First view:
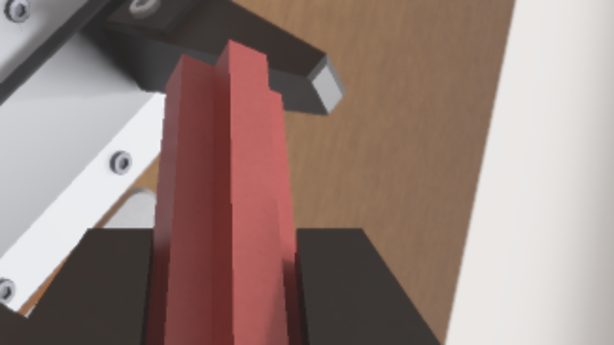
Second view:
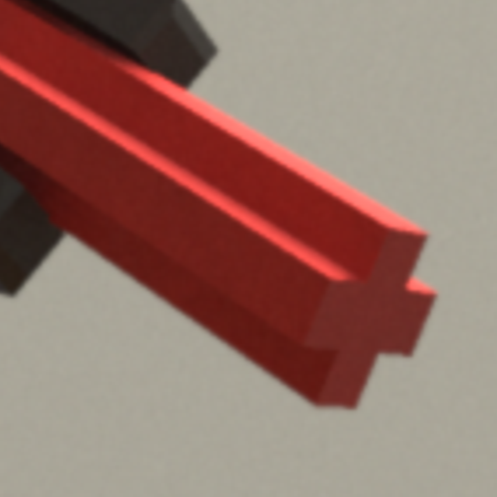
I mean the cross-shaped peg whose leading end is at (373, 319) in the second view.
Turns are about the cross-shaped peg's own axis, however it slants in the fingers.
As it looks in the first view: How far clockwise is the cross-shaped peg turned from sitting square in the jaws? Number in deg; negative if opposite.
26
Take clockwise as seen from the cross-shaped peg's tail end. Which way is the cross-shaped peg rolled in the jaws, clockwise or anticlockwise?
clockwise
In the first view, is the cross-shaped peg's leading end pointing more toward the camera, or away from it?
away
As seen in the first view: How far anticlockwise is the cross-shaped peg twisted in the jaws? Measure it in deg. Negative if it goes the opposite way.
-26
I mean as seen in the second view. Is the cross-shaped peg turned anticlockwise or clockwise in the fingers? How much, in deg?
anticlockwise, 26°
